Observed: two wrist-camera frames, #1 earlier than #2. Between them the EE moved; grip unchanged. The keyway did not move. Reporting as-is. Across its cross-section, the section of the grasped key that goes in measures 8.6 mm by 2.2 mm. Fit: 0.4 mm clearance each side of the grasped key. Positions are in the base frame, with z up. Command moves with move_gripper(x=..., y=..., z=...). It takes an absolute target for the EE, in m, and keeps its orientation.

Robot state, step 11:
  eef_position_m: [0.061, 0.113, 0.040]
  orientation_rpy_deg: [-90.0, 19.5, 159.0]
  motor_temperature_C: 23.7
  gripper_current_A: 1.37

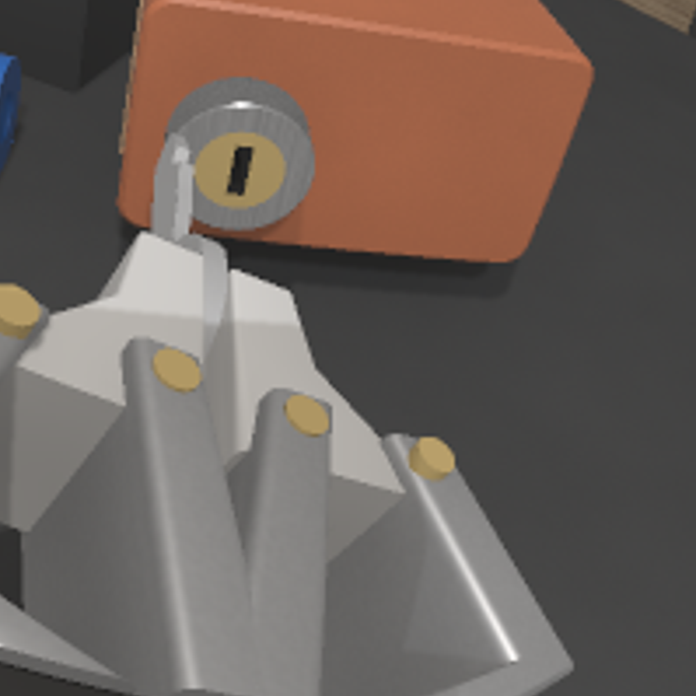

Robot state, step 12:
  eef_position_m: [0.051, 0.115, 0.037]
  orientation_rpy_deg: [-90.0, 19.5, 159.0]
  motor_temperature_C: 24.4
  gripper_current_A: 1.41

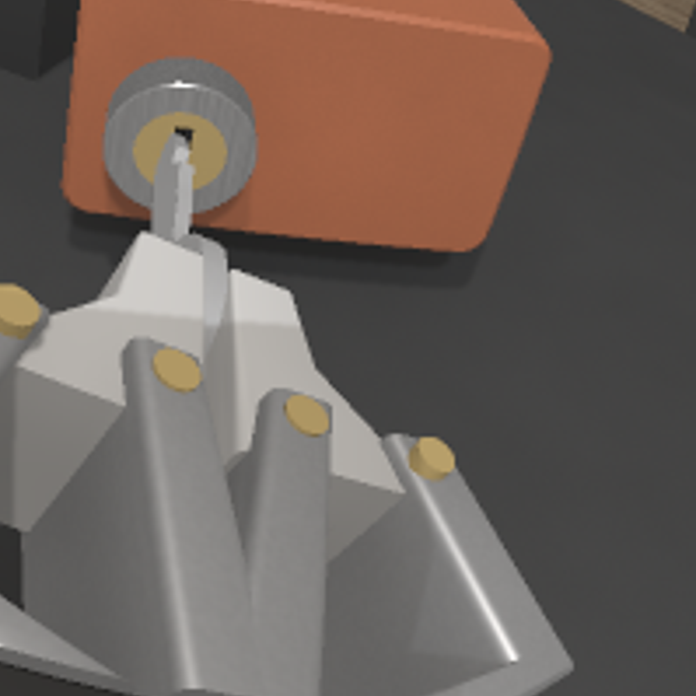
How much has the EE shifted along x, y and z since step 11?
[-0.010, 0.002, -0.003]

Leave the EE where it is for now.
move_gripper(x=0.051, y=0.115, z=0.037)
